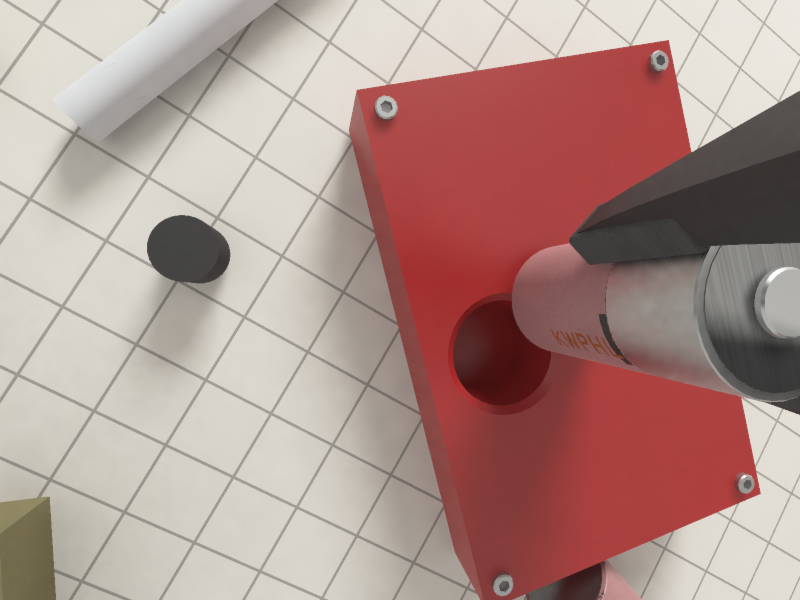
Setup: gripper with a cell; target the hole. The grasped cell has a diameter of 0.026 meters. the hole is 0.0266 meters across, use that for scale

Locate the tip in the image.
(559, 299)
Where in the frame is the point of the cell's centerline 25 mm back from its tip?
(635, 300)
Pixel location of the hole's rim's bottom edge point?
(499, 407)
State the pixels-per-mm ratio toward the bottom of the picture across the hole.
4.1
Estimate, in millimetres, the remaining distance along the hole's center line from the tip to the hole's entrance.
3 mm
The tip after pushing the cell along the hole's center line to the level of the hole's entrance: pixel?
(553, 299)
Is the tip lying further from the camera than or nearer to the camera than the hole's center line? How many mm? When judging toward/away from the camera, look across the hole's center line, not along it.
11 mm further
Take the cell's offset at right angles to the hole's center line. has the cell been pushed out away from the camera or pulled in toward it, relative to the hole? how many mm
pushed out away from the camera, 11 mm
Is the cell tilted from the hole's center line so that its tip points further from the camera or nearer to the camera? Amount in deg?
0 degrees
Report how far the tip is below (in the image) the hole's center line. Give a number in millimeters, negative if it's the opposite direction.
-15
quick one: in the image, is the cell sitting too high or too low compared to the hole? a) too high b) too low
a
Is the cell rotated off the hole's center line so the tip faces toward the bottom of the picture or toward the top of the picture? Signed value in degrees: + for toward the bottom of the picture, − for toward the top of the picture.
0
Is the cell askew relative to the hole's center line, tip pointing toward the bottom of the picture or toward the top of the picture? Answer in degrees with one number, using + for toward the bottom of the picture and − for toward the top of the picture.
0
